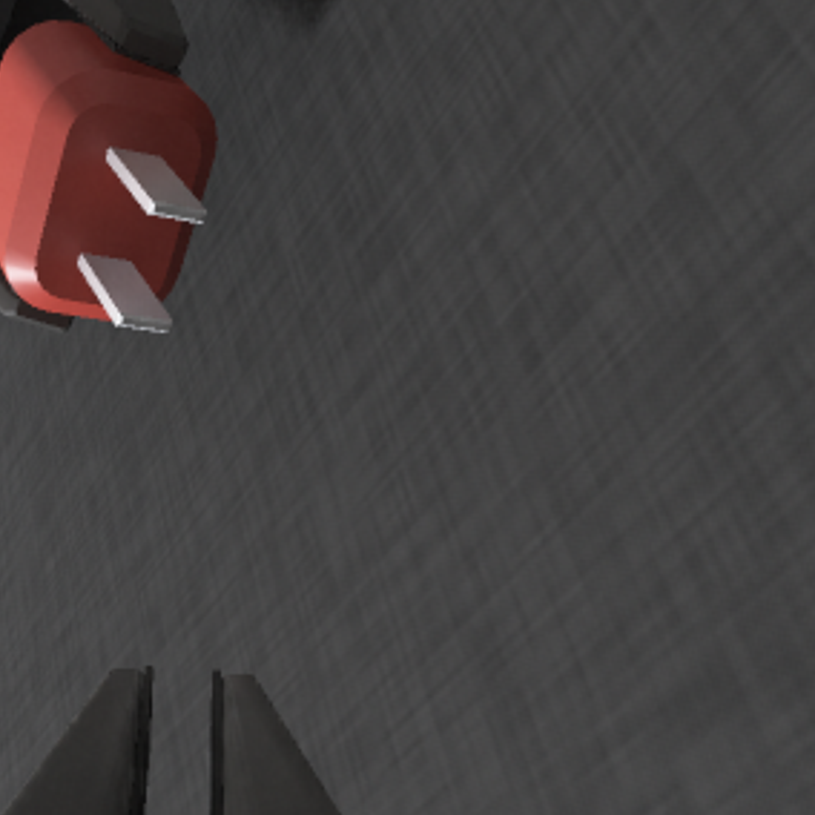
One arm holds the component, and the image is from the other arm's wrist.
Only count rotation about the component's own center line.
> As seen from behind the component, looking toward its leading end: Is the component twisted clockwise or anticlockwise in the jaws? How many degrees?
8° clockwise
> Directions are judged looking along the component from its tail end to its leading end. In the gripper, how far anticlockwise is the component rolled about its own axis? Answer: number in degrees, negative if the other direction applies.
-8
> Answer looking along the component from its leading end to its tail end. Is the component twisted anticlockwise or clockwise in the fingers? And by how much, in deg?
8° anticlockwise
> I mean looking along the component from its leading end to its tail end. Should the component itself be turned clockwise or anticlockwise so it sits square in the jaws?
Clockwise
